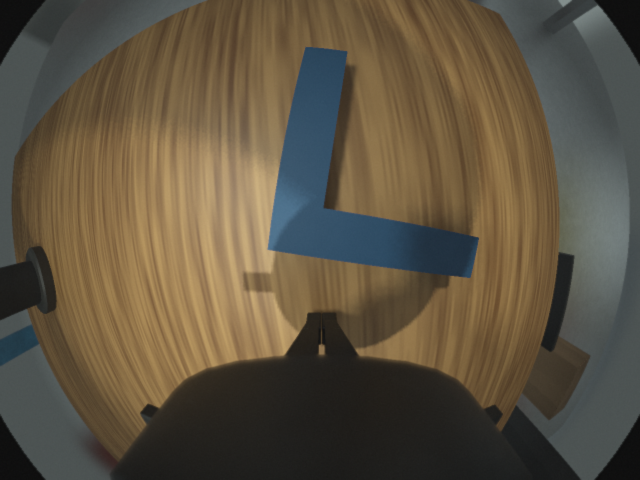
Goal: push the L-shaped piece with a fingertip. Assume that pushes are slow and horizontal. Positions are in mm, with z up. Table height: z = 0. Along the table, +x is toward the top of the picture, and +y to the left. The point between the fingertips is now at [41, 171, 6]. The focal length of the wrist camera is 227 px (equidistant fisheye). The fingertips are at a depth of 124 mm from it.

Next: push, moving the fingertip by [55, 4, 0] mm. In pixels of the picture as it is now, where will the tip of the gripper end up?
[315, 224]

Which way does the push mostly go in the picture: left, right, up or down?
up

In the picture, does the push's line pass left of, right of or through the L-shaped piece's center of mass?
Left of it

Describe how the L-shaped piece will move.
It slides, and turns clockwise by about 5° (seen from above).
